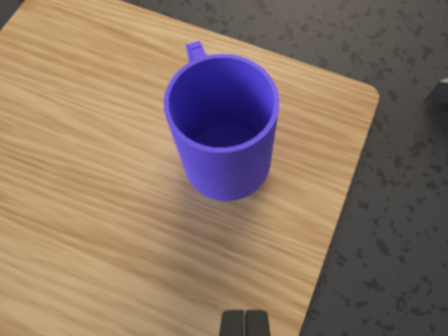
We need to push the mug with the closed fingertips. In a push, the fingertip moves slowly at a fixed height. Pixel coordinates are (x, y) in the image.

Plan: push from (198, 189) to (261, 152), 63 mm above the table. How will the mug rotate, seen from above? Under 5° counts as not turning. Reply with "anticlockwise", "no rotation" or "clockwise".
anticlockwise

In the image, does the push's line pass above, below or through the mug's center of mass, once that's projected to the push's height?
Below it

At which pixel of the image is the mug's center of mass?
(222, 133)

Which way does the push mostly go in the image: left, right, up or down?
right
